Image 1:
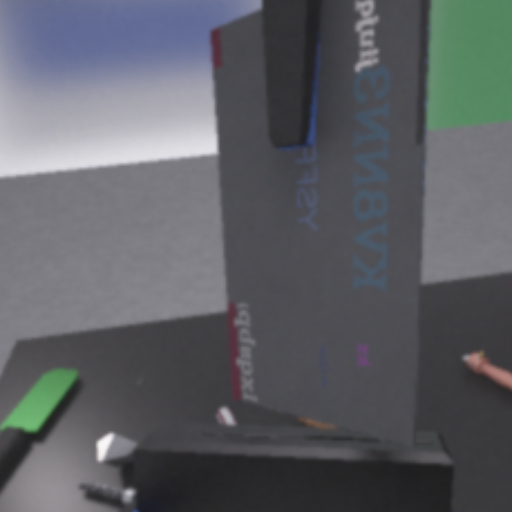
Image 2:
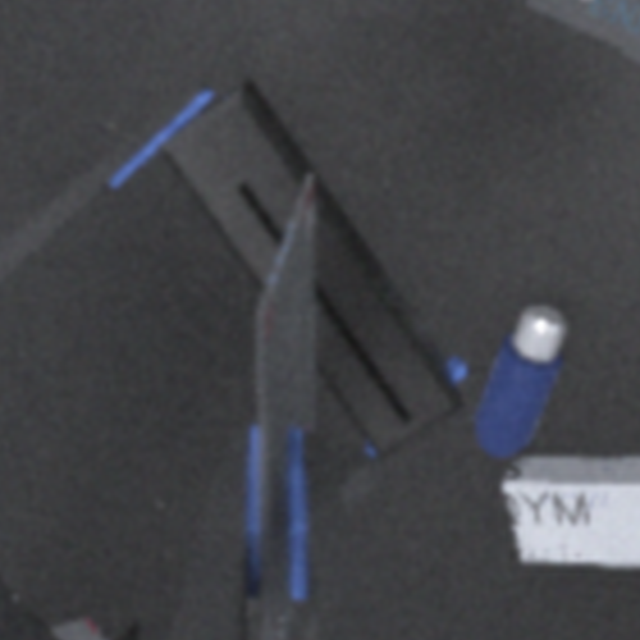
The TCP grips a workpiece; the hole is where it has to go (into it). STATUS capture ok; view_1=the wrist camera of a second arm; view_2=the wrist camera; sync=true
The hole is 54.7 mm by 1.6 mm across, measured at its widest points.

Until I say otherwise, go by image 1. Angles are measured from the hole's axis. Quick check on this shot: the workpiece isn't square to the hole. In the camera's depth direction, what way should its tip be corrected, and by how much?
Toward the camera, 4°
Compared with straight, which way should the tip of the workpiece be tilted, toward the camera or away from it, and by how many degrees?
Toward the camera, 4°
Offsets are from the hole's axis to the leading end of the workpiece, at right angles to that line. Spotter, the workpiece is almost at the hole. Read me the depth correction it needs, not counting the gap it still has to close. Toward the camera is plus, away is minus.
-3.0 mm
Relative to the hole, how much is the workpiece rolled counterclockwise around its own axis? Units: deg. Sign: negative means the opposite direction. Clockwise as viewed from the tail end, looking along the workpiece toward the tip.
-34
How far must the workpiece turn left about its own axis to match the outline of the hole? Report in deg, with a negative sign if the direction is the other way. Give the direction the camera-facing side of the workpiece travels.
-34
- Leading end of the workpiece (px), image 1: [311, 419]
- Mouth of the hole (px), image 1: [314, 437]
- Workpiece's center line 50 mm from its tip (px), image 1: [306, 193]
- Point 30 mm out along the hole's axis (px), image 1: [315, 312]
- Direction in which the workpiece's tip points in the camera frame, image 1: [0.03, 0.96, 0.27]
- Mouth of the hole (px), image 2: [326, 305]
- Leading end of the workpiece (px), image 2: [311, 320]
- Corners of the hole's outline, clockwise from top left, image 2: [240, 191], [247, 186], [409, 416], [402, 420]
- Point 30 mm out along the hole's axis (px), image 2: [330, 354]
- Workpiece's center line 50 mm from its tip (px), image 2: [290, 429]
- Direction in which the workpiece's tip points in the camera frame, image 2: [0.09, -0.17, 0.98]
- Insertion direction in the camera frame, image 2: [0.02, -0.15, 0.99]
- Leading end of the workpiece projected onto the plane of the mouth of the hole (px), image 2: [311, 313]
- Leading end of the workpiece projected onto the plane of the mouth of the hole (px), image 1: [311, 441]
